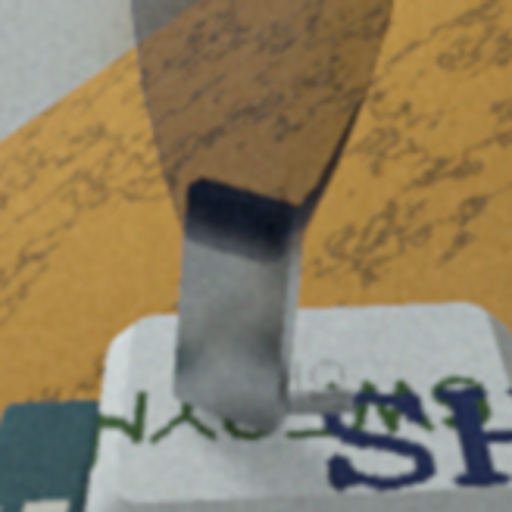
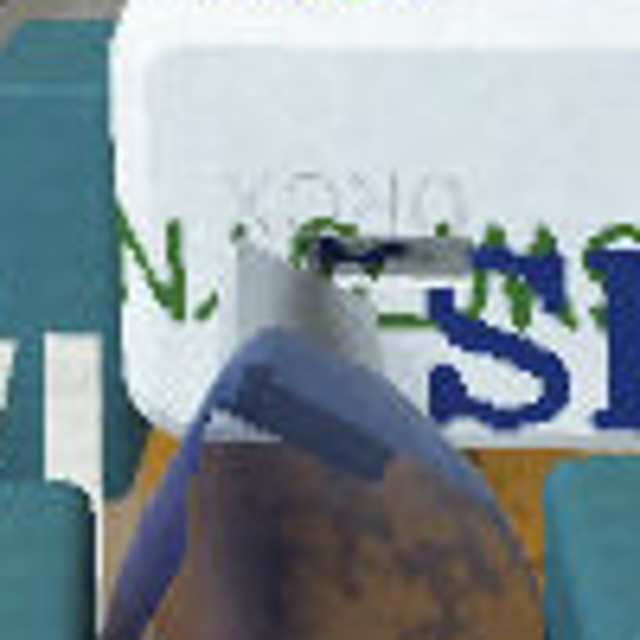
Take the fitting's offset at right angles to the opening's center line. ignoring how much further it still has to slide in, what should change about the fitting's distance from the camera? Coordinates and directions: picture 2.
make it closer
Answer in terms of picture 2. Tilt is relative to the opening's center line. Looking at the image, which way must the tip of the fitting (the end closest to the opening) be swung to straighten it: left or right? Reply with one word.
right
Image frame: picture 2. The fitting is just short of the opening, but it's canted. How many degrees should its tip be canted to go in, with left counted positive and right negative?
-6°
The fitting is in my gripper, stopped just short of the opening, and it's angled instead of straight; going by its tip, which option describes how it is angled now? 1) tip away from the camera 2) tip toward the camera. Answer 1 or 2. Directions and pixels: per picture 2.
1
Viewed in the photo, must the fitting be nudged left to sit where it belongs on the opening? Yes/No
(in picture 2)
No
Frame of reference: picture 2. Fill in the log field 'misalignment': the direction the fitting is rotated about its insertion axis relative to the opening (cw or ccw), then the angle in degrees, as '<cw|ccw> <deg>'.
cw 29
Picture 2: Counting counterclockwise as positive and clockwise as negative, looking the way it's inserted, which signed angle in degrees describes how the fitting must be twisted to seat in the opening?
29°
